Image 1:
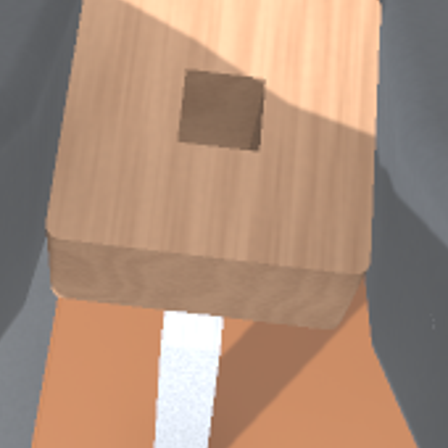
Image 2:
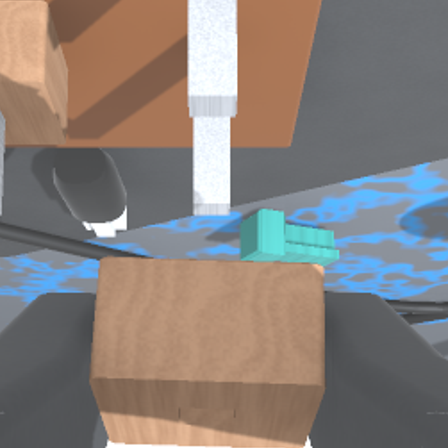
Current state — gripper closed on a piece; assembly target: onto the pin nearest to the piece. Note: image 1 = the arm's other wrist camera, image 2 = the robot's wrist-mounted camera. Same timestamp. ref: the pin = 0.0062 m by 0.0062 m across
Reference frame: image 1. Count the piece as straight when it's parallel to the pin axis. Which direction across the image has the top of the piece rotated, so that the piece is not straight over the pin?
Right

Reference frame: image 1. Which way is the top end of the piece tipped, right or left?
It's tipped right.

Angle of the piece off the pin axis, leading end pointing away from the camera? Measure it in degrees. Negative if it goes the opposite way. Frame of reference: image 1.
11.0
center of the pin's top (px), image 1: (193, 320)
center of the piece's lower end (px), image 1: (209, 179)
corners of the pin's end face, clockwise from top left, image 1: (167, 292), (224, 298), (220, 350), (160, 344)
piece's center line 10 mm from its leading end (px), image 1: (217, 133)
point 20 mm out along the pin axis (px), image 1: (203, 217)
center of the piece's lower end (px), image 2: (210, 305)
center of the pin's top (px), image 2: (212, 106)
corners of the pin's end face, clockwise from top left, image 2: (188, 95), (237, 95), (235, 116), (189, 116)
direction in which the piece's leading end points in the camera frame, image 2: [0.03, -0.93, 0.36]
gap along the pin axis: 26 mm
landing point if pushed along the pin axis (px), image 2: (210, 106)
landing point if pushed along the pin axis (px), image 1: (195, 321)
